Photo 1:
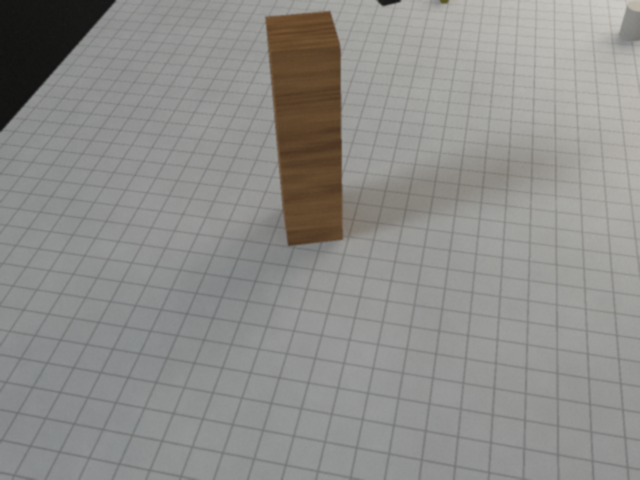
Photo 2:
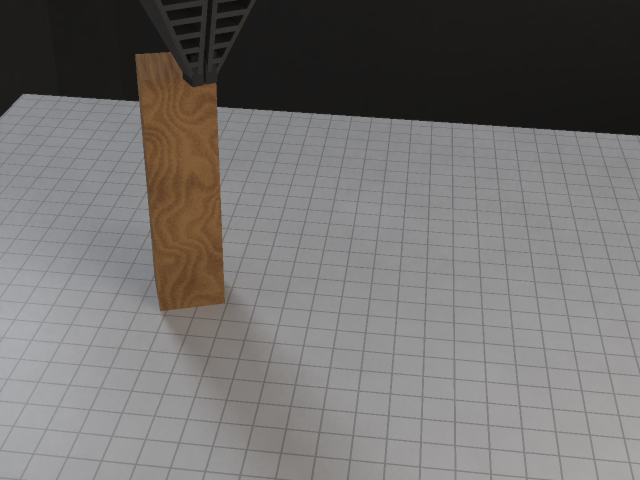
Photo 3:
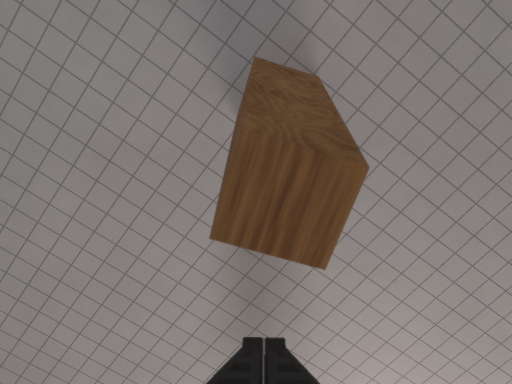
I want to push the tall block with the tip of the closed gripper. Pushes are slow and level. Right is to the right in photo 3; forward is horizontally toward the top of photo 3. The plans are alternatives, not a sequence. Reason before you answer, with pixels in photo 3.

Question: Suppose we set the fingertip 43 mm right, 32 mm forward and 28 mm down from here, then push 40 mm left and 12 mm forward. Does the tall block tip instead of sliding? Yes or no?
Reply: Center of mass: (279, 133)
Path: (402, 211) to (277, 175)
The push is 110 mm up, and the edge of the base is 17 mm past the center of mass.
Tipping takes table friction over about 0.2, and most tables have more.
Answer: Yes

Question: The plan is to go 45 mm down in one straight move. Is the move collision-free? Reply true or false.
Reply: Path of the gripper's tip: (263, 350) to (264, 265)
Height above the table: 138 mm to 93 mm
Nothing is in the way.
Answer: true
